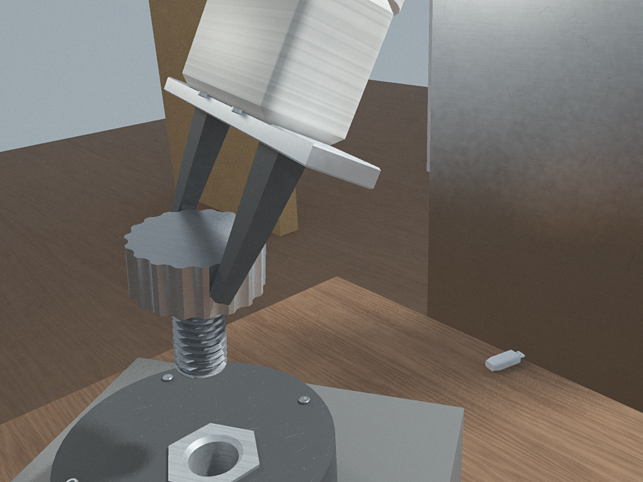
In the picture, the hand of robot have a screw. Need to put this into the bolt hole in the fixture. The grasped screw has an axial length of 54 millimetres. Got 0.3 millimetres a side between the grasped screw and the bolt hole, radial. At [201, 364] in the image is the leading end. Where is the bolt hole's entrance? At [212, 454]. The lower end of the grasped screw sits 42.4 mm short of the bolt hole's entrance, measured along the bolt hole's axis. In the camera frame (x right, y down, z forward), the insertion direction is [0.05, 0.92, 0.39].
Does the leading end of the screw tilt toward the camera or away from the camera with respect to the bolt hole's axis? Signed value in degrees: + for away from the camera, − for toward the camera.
+4

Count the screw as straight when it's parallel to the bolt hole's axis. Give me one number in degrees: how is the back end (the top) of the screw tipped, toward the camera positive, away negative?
+4°

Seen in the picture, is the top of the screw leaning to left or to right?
right

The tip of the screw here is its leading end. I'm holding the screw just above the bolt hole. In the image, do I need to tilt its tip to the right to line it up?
Yes

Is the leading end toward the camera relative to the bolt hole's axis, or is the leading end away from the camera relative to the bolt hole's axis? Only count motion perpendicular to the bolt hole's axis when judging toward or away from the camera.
Away

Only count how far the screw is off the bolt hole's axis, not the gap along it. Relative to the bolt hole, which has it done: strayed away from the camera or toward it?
away

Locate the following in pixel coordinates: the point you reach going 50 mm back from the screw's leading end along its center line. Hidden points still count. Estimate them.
[196, 246]

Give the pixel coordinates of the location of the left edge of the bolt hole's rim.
[187, 459]

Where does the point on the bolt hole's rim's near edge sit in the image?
[215, 472]

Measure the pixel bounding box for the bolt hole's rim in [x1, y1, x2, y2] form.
[187, 437, 238, 472]

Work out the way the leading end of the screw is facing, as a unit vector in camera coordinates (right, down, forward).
[-0.05, 0.90, 0.43]

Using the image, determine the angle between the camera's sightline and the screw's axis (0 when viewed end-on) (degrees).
54°

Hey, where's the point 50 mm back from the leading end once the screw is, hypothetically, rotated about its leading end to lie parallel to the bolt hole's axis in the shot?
[183, 243]

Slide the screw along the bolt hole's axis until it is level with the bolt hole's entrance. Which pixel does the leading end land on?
[213, 452]

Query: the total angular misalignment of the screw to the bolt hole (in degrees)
6°
